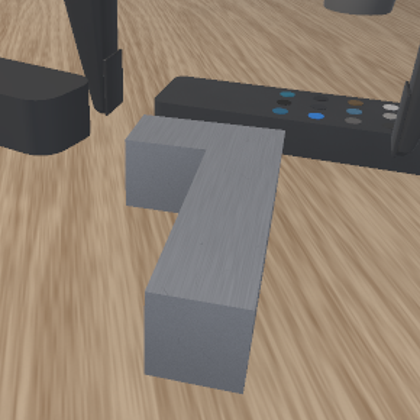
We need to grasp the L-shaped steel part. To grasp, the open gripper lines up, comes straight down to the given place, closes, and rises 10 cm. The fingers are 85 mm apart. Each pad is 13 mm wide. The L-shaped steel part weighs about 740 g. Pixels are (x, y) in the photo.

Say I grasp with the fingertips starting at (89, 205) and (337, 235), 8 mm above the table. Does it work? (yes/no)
yes
